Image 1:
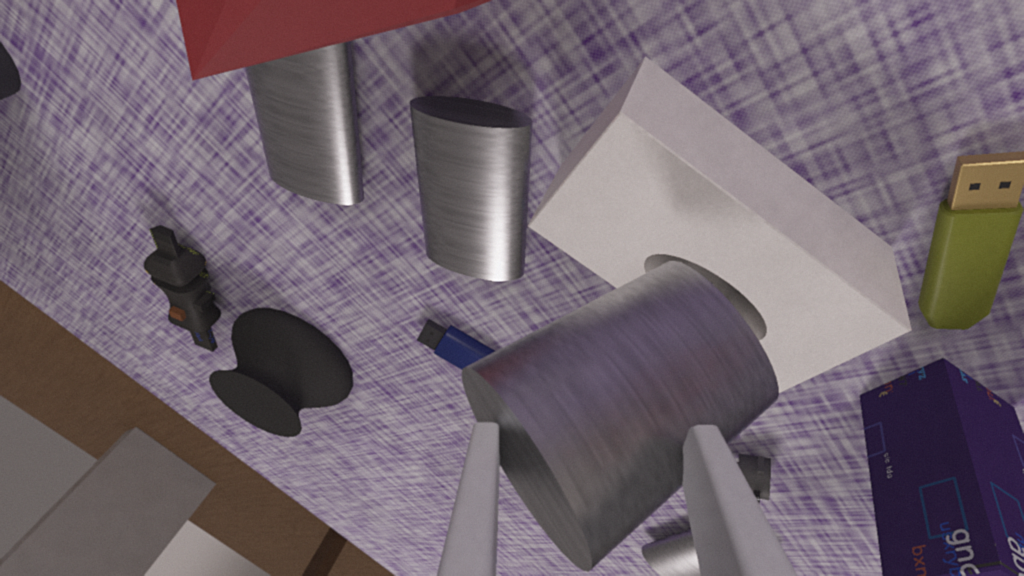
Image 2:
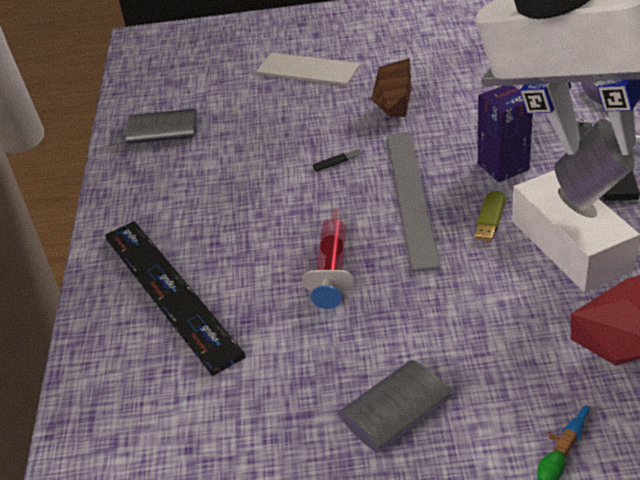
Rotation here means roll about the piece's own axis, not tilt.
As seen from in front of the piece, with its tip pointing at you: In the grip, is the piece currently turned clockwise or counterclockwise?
counterclockwise
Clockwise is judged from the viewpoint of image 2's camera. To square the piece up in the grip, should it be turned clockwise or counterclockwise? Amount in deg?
counterclockwise, 33°
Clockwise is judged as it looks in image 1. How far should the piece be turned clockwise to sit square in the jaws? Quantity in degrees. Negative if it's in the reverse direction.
-33
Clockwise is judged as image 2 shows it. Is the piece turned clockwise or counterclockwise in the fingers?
clockwise
